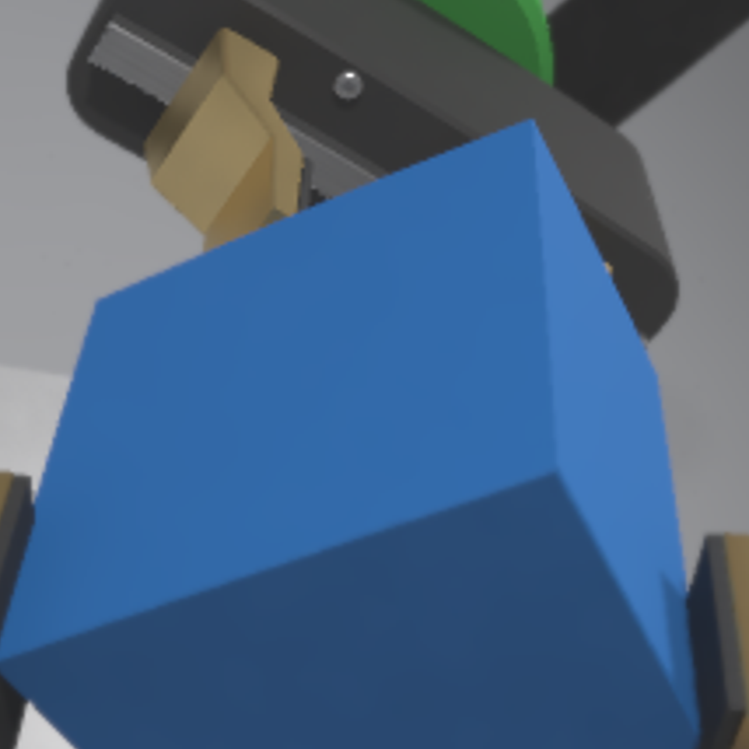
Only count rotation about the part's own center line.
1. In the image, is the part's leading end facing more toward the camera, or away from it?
Away

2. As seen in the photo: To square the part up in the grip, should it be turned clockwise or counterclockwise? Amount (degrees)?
31° clockwise

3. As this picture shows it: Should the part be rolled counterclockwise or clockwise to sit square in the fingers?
Clockwise

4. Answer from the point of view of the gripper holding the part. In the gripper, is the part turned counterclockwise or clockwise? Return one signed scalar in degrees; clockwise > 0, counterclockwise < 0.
-31
